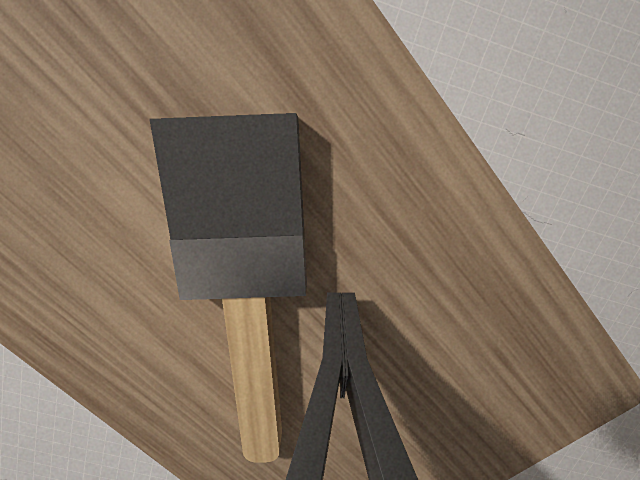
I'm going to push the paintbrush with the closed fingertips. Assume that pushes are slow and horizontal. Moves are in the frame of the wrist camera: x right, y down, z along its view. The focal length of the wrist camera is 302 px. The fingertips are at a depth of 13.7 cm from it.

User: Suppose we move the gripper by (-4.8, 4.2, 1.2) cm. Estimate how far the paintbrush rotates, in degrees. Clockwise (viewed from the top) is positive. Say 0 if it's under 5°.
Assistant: 16
